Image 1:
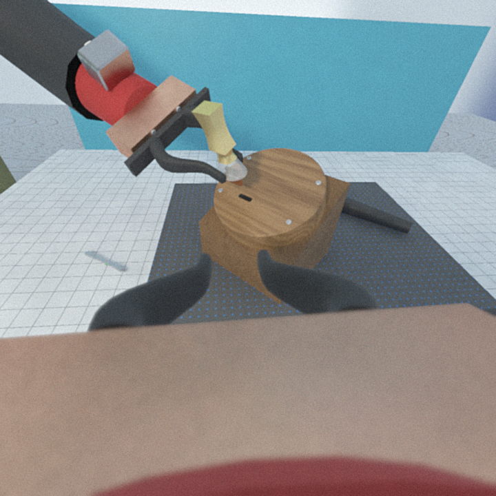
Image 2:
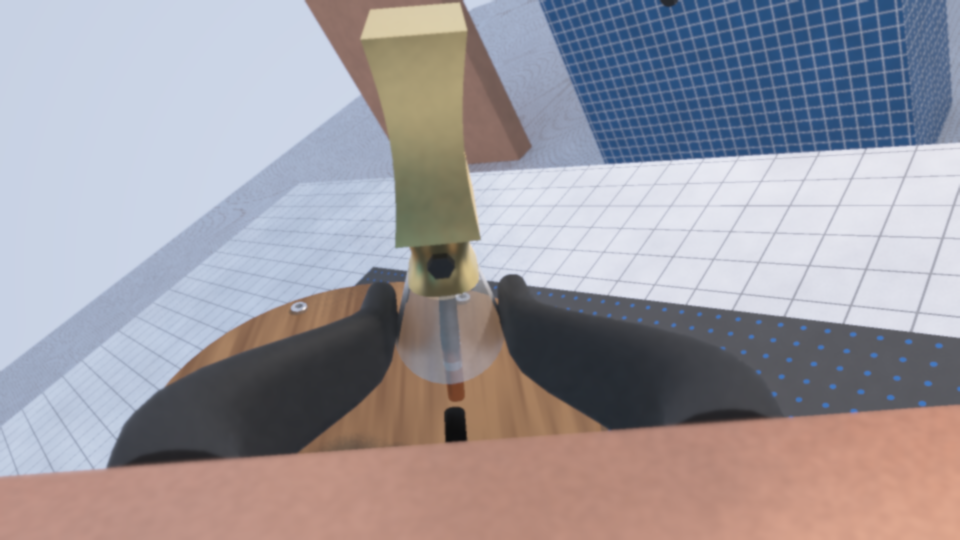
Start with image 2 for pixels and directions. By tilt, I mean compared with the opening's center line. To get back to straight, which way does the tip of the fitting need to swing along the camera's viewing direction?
Toward the camera
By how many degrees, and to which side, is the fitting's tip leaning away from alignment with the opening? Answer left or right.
2 degrees, right
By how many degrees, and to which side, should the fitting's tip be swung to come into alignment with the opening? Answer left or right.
2 degrees, left
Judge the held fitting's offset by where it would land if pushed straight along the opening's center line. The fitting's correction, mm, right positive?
-1 mm
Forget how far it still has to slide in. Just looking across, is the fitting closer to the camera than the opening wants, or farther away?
closer
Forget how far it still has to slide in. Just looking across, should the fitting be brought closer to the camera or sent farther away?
farther away
